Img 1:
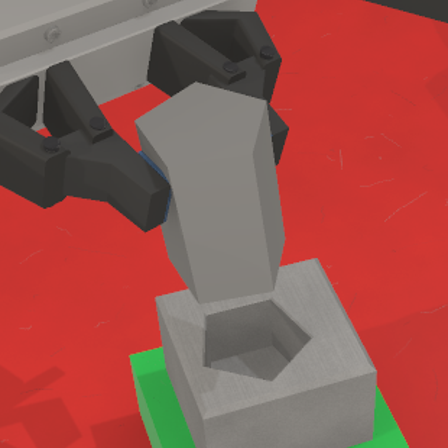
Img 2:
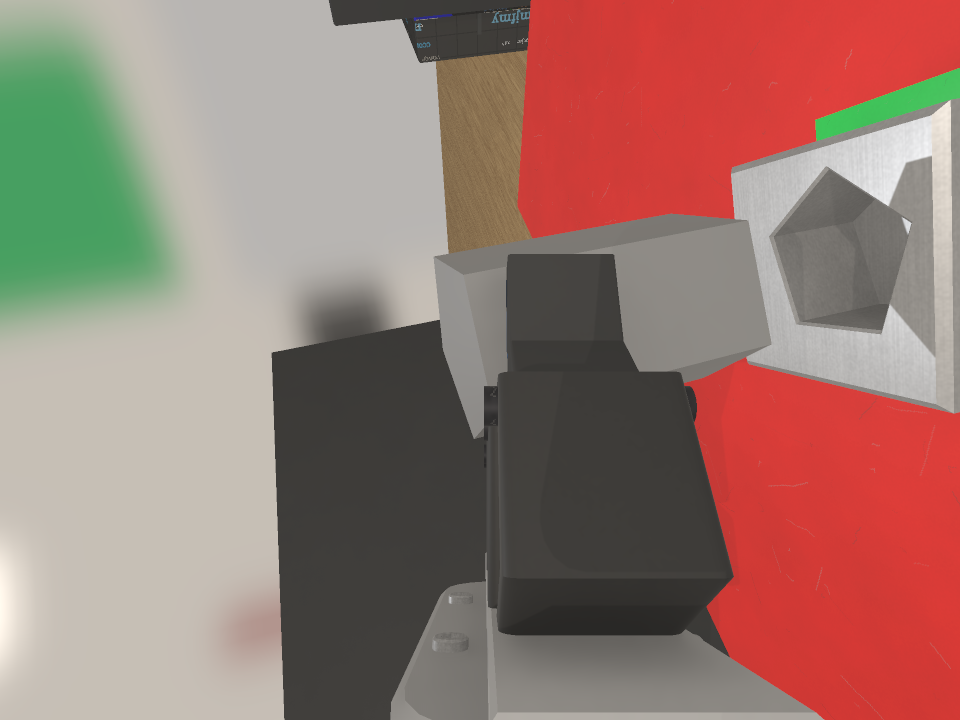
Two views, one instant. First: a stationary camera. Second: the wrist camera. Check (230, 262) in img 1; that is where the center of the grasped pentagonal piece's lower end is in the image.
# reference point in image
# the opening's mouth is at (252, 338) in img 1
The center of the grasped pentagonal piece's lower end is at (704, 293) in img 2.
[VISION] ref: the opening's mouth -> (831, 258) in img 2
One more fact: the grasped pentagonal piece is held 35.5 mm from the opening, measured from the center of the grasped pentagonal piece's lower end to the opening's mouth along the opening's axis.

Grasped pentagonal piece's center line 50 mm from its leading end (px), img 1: (205, 133)
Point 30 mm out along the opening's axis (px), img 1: (248, 273)
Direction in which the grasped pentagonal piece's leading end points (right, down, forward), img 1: [0.01, 0.62, 0.78]
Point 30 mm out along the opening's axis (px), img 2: (712, 282)
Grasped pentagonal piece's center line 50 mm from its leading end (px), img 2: (476, 344)
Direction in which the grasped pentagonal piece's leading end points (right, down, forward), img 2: [0.95, -0.22, 0.23]
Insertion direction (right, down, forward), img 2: [0.97, -0.20, 0.15]
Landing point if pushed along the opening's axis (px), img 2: (851, 263)
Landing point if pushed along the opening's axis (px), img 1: (236, 339)

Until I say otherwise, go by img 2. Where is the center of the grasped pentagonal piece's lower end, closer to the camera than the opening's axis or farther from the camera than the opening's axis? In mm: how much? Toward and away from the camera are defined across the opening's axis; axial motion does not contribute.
Closer, 5.2 mm

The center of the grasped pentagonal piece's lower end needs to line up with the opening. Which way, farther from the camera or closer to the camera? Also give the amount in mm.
Farther, 5.2 mm

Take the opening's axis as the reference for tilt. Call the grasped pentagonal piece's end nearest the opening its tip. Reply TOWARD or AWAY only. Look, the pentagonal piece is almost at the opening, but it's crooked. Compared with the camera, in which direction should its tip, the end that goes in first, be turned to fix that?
TOWARD

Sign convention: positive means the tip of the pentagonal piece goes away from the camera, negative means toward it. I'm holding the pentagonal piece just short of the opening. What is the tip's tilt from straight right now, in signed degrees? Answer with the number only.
4.5

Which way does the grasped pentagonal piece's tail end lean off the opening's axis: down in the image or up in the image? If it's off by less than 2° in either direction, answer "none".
none

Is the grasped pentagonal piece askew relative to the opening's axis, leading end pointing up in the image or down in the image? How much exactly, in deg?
Up, 0.9°

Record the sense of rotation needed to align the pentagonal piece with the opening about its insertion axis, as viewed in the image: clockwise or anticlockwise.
clockwise

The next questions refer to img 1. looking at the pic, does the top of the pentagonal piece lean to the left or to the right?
left

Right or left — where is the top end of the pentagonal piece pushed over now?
It is pushed over to the left.

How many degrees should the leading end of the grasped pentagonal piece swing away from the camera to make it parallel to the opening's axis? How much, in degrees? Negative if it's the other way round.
-0.9
